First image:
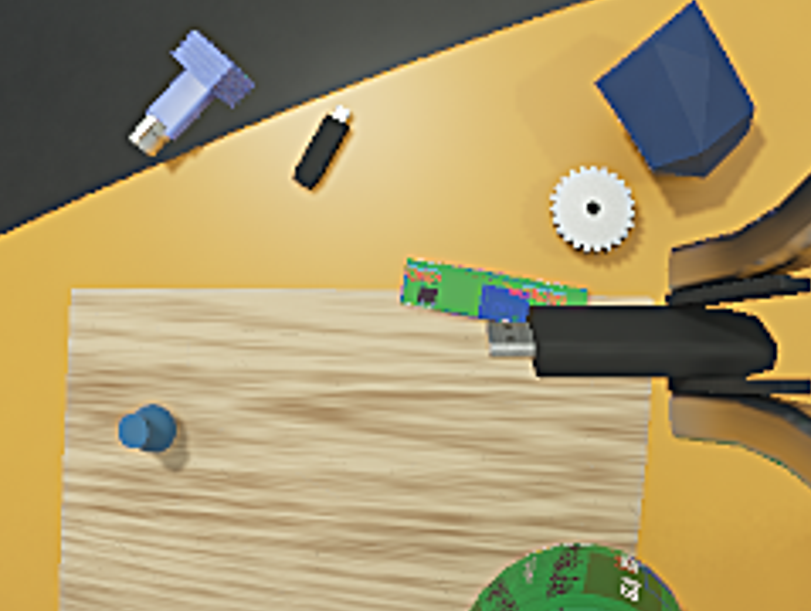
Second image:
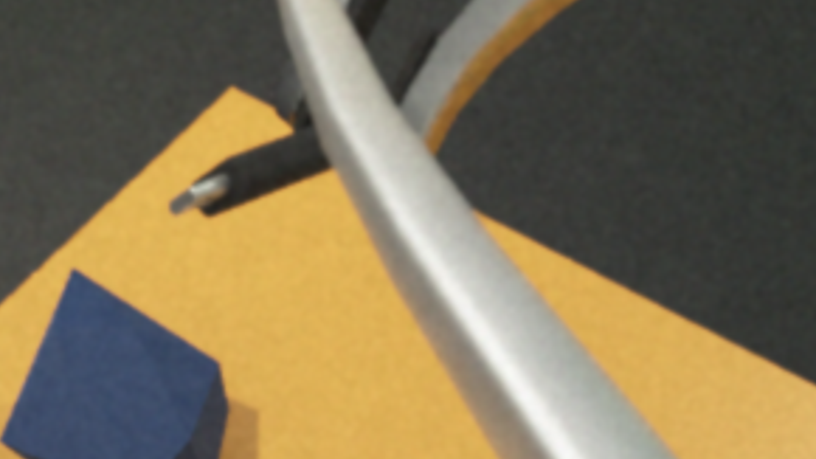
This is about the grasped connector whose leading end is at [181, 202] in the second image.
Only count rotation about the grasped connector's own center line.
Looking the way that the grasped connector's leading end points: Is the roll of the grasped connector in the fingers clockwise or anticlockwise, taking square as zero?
Anticlockwise
